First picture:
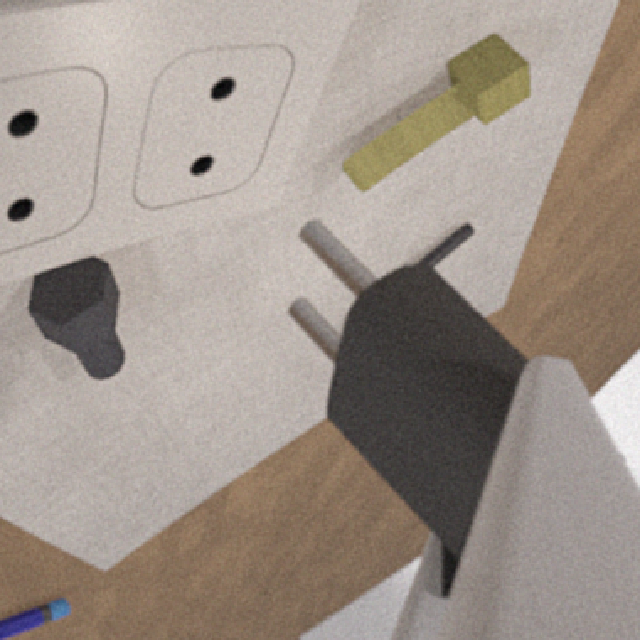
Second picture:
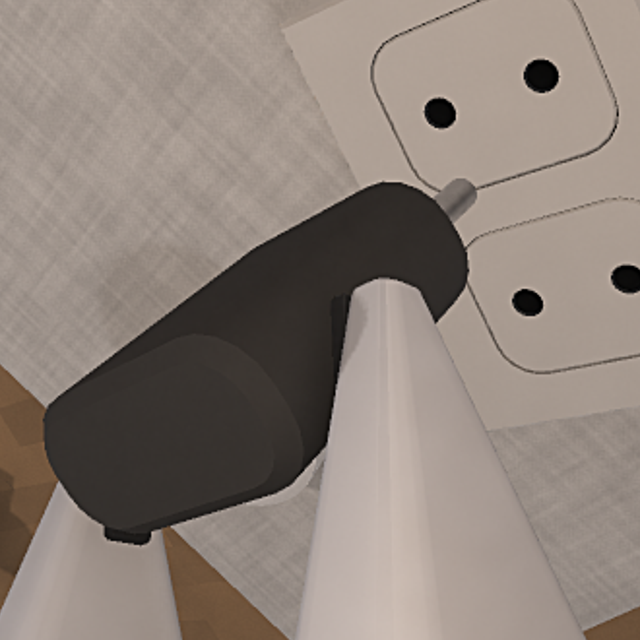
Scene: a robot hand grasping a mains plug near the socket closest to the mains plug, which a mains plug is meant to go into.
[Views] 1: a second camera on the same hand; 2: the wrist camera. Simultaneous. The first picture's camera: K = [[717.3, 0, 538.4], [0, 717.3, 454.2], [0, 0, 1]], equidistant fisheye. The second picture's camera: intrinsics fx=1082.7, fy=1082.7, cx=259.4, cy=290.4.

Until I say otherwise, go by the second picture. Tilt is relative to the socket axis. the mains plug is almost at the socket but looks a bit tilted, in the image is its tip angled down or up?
its tip is angled down.

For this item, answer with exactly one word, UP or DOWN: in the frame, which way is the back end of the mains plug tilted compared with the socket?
UP

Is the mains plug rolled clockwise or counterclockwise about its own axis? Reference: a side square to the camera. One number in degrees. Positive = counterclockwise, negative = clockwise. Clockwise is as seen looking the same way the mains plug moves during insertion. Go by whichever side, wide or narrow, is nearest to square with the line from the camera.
-13

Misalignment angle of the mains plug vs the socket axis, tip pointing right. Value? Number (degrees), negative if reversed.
5

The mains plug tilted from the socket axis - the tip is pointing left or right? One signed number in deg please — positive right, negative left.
5

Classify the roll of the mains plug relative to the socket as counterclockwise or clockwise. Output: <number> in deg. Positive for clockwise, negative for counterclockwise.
-9

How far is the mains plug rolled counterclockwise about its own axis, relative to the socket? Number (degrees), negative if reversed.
9

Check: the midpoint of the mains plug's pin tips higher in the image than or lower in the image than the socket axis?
lower

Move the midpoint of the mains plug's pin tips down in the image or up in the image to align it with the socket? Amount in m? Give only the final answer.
up, 0.003 m
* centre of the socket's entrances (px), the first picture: (211, 128)
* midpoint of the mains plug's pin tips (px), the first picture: (300, 268)
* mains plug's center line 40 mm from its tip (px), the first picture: (462, 437)
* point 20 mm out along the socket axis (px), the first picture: (257, 190)
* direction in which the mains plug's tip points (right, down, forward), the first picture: [-0.70, -0.71, 0.10]
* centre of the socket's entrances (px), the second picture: (489, 95)
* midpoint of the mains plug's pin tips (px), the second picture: (410, 218)
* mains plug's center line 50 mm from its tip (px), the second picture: (214, 394)
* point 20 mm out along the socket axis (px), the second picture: (452, 140)
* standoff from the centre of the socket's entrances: 0.041 m
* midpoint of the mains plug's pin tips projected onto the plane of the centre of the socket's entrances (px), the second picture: (491, 113)
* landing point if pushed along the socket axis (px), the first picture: (198, 127)
